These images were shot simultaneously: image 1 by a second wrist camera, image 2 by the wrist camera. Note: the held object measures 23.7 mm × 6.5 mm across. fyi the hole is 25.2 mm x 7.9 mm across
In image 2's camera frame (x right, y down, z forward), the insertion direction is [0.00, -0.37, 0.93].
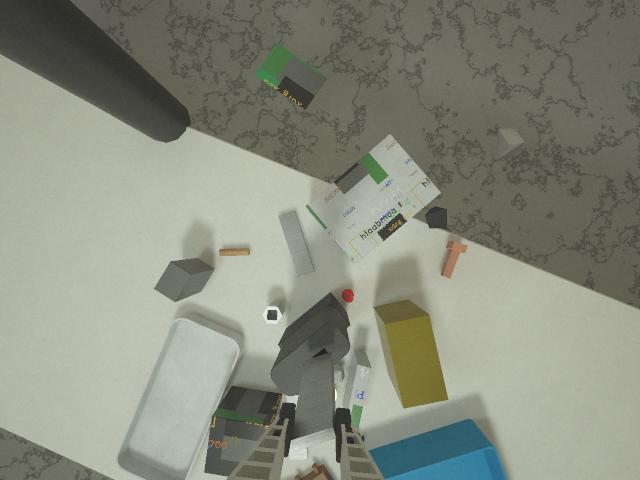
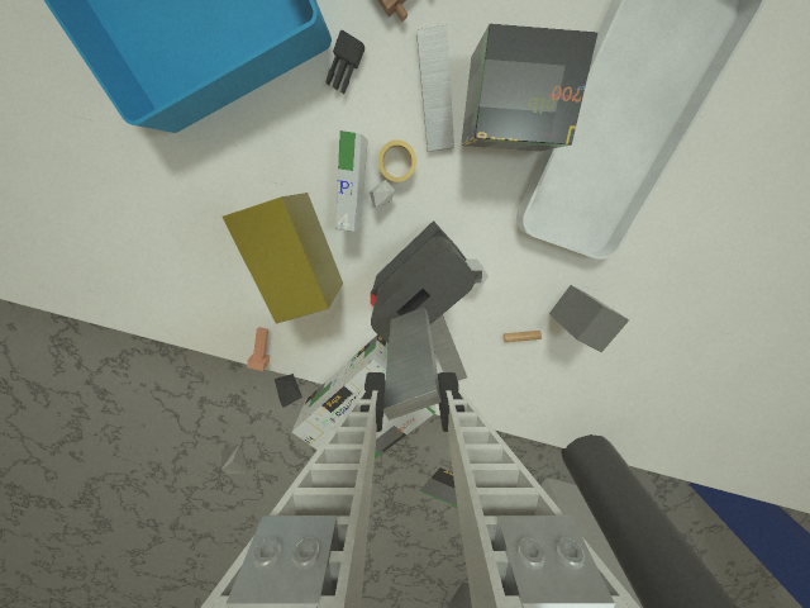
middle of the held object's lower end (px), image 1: x=319, y=359
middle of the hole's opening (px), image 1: x=316, y=359
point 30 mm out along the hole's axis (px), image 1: x=314, y=377
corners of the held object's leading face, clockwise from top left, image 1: x=305, y=360, x=330, y=351, x=333, y=358, x=307, y=367
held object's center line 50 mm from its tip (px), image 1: x=316, y=395
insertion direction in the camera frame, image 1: [0.03, 0.00, 1.00]
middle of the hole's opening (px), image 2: x=413, y=304
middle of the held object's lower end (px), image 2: x=409, y=317
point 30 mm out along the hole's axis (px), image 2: x=414, y=322
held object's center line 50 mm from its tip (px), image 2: x=410, y=357
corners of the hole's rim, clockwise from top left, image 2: x=396, y=311, x=423, y=288, x=430, y=296, x=404, y=319
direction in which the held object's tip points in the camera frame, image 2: [0.00, -0.37, 0.93]
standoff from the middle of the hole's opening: 0.99 cm
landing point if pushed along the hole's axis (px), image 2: x=409, y=311
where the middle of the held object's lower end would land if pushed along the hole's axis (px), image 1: x=319, y=354
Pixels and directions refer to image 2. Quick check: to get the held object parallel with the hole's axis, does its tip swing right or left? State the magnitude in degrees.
0.0°
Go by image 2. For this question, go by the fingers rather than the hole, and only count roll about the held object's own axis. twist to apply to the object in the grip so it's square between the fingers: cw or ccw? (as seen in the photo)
cw
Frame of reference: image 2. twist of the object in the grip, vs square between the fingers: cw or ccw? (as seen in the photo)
ccw
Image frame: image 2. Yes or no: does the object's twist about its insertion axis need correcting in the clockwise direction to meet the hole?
No
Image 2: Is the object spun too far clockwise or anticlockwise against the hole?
clockwise
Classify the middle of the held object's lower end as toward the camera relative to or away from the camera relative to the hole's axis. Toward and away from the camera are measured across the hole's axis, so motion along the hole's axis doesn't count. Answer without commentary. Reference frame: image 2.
away
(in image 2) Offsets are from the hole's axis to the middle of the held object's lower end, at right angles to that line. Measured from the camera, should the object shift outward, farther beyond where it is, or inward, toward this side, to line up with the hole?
Inward
